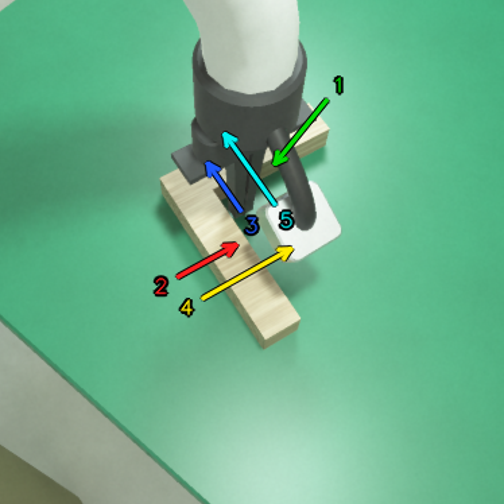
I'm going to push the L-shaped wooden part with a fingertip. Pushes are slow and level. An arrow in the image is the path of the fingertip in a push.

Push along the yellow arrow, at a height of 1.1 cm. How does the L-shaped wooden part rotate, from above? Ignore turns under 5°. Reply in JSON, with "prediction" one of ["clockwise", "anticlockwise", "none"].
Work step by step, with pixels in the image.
The push goes from (203, 298) to (290, 248).
In the image, it goes mostly right.
The center of mass is at (242, 208).
The push's line passes below the center of mass.
Pushing right, below the center of mass, turns it counterclockwise.
Answer: {"prediction": "anticlockwise"}
